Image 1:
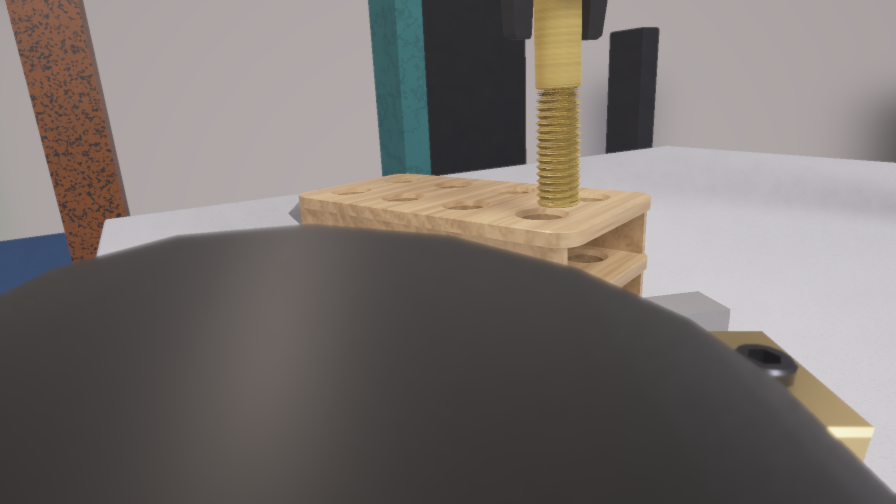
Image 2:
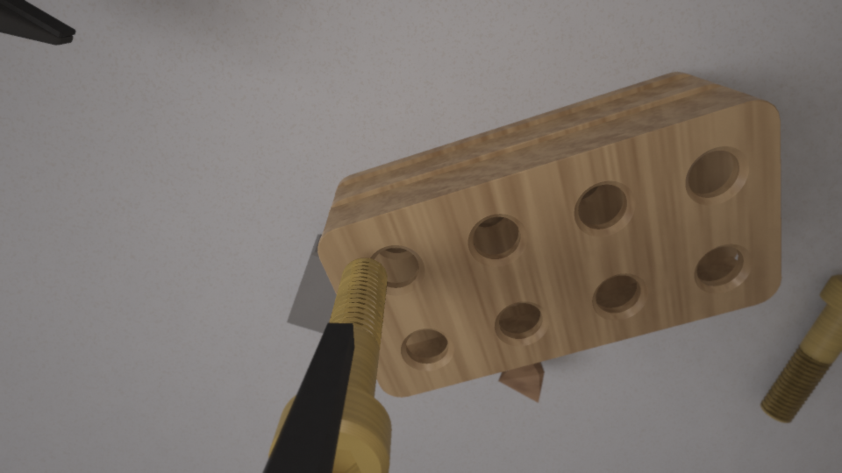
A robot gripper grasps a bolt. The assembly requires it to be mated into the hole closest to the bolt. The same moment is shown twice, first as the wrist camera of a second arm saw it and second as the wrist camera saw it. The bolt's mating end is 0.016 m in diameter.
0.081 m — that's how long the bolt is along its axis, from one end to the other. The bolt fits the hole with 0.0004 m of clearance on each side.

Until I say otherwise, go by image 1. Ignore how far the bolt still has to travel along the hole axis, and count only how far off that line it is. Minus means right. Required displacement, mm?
6.1 mm

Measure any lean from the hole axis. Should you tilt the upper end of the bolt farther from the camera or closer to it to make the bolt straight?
farther

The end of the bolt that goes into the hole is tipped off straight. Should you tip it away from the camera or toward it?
toward

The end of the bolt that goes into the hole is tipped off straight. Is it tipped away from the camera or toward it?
away

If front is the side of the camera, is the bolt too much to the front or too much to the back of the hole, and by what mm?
Too much to the front, 8.5 mm.
